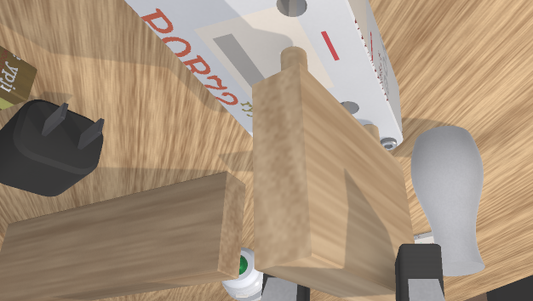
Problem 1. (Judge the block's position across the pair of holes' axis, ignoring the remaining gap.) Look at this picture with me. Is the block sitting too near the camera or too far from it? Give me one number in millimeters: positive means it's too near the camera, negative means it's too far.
-11.9 mm
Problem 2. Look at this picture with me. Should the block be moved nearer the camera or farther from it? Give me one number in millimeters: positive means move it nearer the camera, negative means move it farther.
+11.9 mm
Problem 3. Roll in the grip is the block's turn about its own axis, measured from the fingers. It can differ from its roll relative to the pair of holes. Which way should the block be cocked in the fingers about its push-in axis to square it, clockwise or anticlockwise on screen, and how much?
clockwise, 29°
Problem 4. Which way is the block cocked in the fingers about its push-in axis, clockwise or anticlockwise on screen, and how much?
anticlockwise, 29°
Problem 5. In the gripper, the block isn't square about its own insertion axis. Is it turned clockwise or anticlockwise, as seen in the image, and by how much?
anticlockwise, 29°
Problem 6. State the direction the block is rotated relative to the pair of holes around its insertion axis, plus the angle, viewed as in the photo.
counterclockwise, 11°
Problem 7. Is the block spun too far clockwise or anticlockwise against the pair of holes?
anticlockwise
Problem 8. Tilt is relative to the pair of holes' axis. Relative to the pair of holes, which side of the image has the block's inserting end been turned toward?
Left
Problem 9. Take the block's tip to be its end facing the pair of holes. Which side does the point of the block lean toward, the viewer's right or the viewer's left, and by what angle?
The viewer's left, 4°
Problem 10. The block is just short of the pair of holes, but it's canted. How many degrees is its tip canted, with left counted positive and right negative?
+4°
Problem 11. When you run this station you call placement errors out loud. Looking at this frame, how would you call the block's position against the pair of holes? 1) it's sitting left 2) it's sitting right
2
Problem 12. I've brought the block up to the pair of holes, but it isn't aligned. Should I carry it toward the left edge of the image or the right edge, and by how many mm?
The left edge, 3.3 mm
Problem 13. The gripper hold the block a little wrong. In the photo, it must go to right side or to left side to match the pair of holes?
Left side
